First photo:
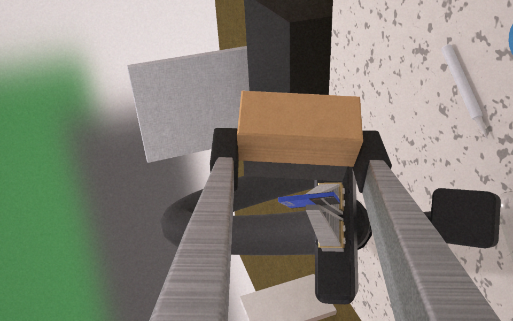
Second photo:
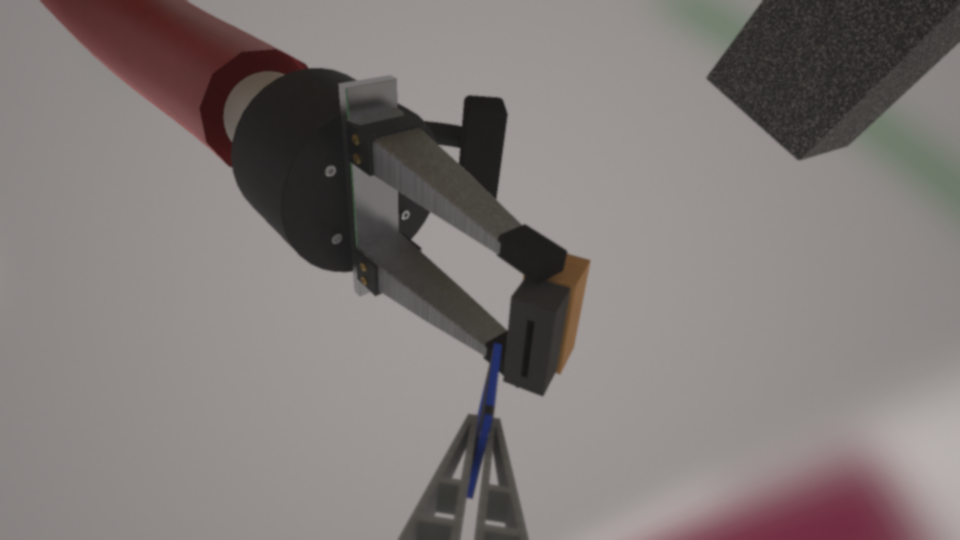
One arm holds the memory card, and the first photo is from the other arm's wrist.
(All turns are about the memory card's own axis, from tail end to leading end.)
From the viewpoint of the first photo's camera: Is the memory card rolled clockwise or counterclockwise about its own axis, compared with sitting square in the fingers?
Counterclockwise

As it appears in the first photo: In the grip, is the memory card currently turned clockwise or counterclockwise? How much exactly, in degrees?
5.1 degrees counterclockwise
